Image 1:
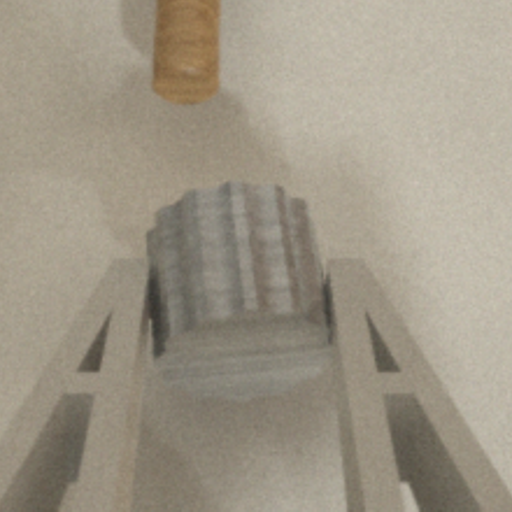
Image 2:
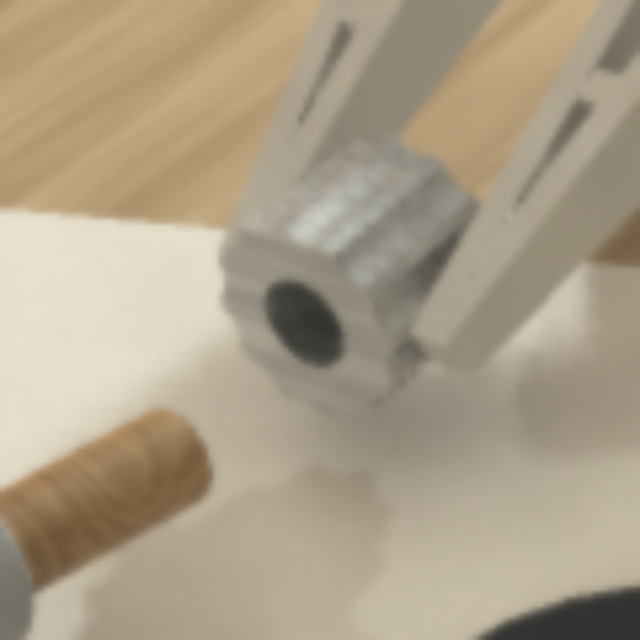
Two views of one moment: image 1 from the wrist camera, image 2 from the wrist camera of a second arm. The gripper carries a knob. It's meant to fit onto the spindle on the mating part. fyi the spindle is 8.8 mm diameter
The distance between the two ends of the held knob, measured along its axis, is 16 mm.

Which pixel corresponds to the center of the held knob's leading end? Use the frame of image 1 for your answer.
(230, 231)
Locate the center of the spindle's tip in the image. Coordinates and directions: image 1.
(185, 88)
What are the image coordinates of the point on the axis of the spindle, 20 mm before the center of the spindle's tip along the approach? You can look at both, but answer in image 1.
(181, 231)
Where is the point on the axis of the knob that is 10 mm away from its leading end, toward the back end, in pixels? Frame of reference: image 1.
(239, 306)
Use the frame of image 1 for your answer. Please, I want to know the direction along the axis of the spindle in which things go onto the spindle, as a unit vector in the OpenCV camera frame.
[0.00, -0.79, 0.61]
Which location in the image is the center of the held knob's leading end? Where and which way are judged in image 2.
(304, 323)
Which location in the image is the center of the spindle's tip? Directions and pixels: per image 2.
(180, 453)
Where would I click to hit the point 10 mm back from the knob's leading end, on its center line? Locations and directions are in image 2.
(371, 267)
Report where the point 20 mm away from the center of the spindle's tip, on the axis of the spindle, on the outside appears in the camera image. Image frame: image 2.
(346, 362)
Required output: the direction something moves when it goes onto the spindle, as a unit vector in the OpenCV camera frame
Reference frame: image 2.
[-0.69, 0.46, -0.55]
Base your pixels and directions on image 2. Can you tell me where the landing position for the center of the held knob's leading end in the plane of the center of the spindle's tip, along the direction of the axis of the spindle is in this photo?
(132, 415)
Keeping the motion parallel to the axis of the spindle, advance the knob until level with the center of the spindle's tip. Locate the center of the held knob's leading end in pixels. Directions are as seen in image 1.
(231, 82)
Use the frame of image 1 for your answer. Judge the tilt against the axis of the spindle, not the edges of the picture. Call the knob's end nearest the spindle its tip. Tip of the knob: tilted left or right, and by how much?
Left by 6°
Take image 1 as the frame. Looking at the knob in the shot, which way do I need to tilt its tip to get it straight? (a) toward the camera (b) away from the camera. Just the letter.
a
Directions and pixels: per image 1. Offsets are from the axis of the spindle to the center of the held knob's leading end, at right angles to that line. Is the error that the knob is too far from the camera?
No
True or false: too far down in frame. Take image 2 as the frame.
False
